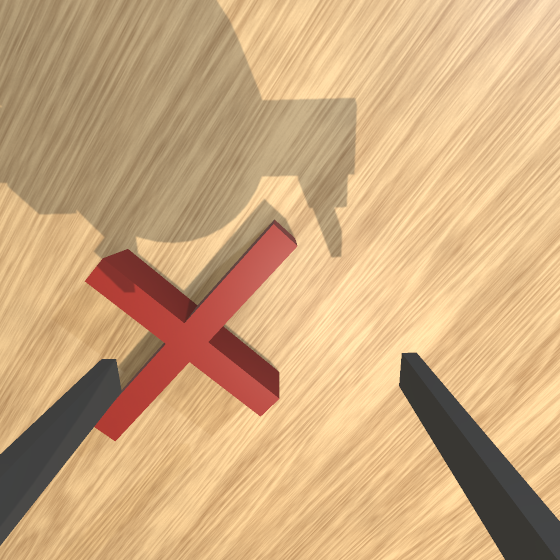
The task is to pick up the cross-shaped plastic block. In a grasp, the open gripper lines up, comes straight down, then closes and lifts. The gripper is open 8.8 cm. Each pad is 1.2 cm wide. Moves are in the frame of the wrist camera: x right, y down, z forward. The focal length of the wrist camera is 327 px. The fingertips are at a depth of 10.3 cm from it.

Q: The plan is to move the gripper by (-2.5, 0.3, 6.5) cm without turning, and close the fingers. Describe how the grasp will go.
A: It's held firmly, and lifts cleanly.

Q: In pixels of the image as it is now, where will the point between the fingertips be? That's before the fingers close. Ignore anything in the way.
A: (218, 341)
